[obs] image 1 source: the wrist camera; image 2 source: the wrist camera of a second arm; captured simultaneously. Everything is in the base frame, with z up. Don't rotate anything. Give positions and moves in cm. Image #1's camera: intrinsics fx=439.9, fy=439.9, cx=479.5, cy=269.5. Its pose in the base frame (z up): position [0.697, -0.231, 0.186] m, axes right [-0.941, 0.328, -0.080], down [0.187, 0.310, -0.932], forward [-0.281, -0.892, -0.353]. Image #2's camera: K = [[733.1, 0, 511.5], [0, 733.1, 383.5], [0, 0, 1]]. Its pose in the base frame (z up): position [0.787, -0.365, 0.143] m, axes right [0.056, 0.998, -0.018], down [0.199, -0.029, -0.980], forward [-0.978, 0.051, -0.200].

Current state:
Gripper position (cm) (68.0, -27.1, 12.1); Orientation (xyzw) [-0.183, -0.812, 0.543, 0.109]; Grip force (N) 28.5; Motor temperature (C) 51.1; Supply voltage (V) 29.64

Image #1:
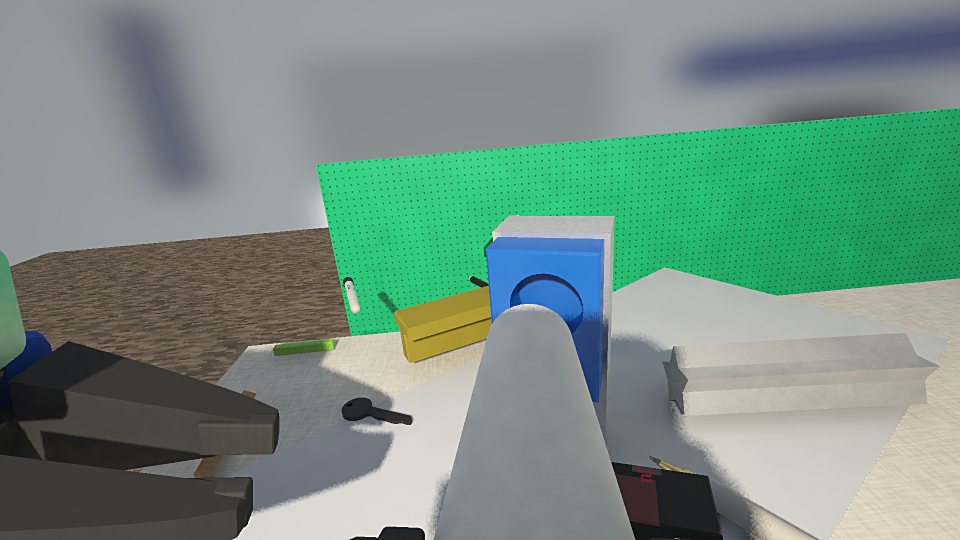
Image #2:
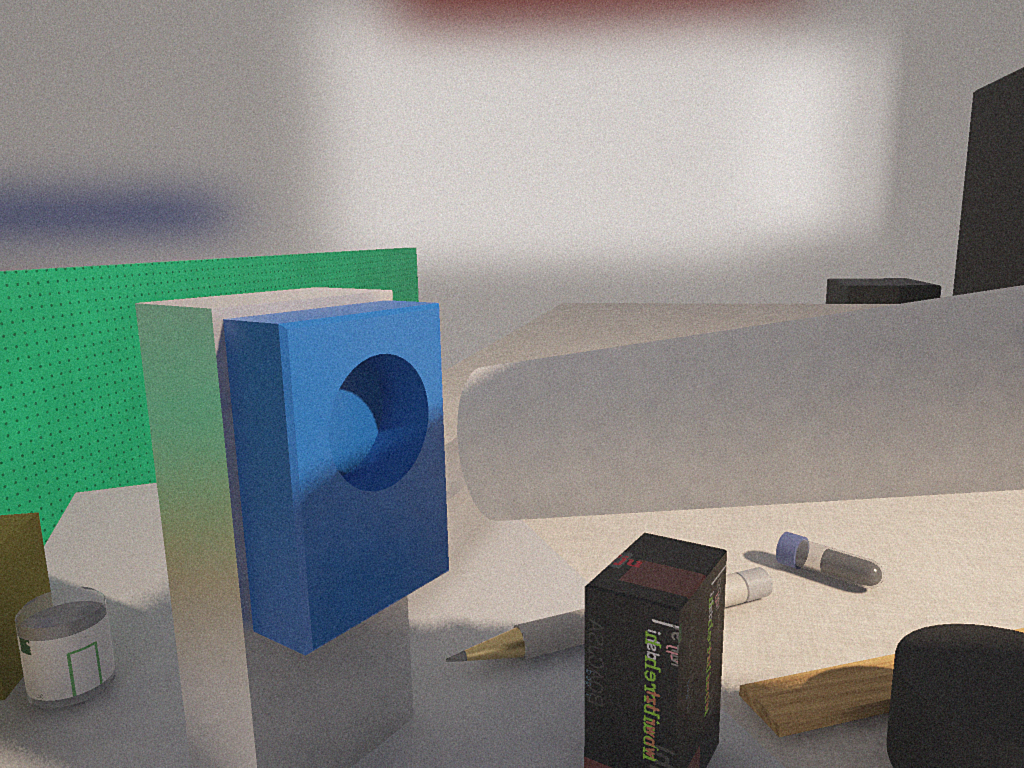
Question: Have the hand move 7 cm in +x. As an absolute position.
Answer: (75.0, -27.1, 12.1)
